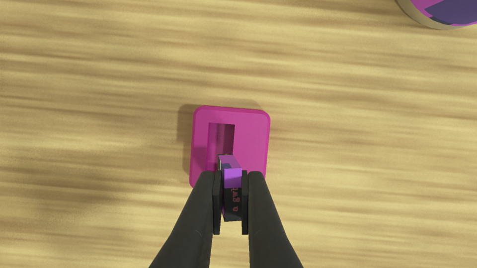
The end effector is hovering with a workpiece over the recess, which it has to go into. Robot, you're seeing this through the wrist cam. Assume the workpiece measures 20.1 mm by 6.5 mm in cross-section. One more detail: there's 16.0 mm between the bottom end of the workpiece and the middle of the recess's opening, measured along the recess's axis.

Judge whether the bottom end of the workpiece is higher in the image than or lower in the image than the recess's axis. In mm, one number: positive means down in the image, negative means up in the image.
8.6
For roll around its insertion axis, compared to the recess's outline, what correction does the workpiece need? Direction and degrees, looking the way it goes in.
Clockwise 5°
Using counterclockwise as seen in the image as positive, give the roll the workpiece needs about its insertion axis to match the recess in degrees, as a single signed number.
-5
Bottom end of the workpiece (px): (225,176)
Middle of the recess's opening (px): (219,150)
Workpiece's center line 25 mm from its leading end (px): (233,195)
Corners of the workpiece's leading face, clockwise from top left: (217,154), (232,153), (232,198), (217,198)
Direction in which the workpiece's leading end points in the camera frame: [-0.16, -0.15, 0.98]
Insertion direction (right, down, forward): [-0.01, -0.12, 0.99]
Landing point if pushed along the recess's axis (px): (226,168)
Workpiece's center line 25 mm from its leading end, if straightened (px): (222,193)
